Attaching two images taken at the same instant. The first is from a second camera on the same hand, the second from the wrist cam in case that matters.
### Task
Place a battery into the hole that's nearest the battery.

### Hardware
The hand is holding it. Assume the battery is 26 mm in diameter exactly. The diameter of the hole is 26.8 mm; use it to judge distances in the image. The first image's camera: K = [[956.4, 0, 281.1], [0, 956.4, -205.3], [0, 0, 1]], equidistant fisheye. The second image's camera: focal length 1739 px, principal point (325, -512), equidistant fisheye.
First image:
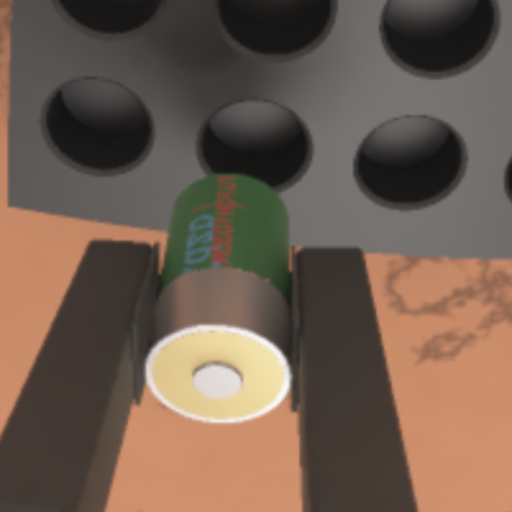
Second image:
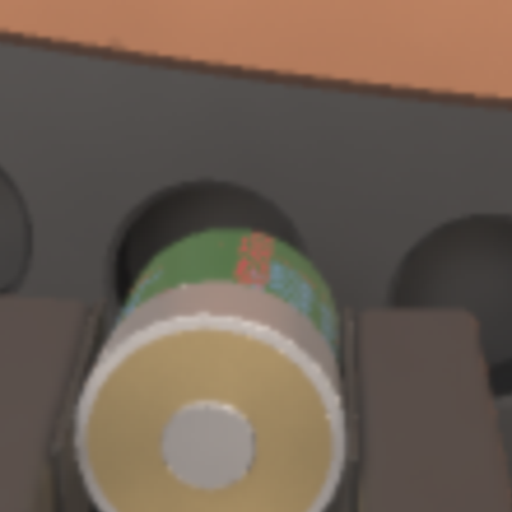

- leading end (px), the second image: (231, 329)
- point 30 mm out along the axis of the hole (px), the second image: (194, 327)
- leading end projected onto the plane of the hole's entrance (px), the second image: (241, 280)
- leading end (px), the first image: (230, 220)
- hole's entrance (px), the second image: (207, 280)
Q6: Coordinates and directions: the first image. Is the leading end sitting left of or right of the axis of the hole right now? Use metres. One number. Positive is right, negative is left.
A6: -0.005
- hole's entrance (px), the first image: (254, 149)
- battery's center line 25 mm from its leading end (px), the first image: (224, 291)
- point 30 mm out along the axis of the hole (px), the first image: (251, 218)
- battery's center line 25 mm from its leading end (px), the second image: (221, 379)
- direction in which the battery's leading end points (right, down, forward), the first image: [0.00, -0.18, 0.98]
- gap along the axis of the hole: 0.031 m
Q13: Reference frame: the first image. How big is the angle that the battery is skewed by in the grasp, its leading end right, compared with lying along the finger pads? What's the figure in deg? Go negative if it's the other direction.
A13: 0
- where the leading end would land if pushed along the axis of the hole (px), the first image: (235, 149)
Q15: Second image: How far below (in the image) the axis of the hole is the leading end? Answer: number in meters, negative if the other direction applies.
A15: 0.000
